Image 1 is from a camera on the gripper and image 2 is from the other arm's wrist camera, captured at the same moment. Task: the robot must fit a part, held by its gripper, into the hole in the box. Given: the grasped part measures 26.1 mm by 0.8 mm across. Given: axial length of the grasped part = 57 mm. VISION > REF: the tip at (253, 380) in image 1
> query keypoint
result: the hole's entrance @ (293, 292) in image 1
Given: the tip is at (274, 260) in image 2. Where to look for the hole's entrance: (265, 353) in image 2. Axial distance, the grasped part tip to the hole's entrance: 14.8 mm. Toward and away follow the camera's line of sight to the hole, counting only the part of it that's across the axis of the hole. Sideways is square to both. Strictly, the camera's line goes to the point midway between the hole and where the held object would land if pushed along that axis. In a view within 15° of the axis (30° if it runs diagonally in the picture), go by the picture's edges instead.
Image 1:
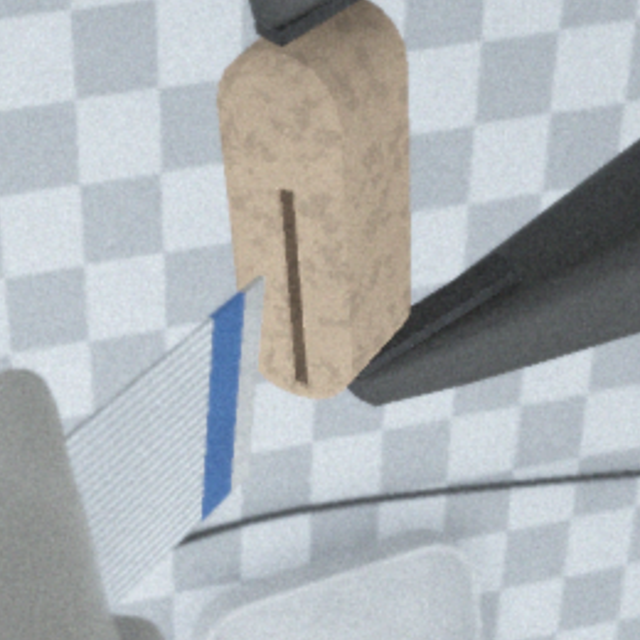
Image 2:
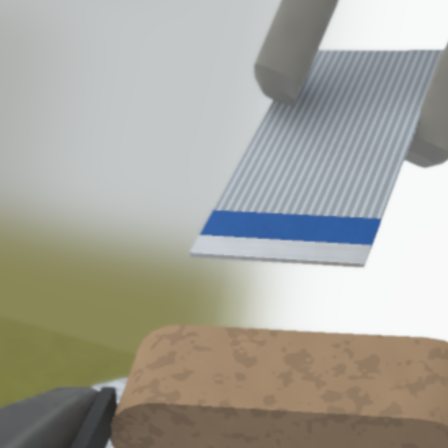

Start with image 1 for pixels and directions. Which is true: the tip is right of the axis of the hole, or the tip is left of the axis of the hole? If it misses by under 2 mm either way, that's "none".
right
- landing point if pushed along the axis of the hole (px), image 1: (324, 306)
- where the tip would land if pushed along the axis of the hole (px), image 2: (256, 330)
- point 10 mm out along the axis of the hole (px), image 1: (245, 340)
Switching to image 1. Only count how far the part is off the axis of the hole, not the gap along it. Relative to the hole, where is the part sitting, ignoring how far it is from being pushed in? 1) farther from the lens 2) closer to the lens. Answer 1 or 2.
2
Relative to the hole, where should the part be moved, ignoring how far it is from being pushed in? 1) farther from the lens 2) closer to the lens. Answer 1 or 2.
1
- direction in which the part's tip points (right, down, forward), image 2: [-0.28, 0.74, -0.61]
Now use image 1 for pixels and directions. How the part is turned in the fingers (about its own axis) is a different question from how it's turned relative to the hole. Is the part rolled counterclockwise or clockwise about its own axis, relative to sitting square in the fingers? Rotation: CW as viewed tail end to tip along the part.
clockwise
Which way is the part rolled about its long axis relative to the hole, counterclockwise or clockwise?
clockwise
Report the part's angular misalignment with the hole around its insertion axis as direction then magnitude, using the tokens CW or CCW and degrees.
CW 4.9
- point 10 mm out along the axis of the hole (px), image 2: (277, 304)
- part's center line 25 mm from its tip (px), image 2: (322, 156)
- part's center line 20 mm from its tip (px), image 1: (152, 472)
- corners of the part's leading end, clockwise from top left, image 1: (258, 277), (265, 279), (248, 474), (242, 471)
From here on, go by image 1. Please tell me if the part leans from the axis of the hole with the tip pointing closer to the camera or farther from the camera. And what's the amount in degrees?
8.2° farther
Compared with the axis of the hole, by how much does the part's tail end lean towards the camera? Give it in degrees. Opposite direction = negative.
+8.2
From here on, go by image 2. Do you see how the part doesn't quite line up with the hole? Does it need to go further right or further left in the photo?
It needs to go further right.
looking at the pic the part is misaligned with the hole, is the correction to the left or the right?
to the right
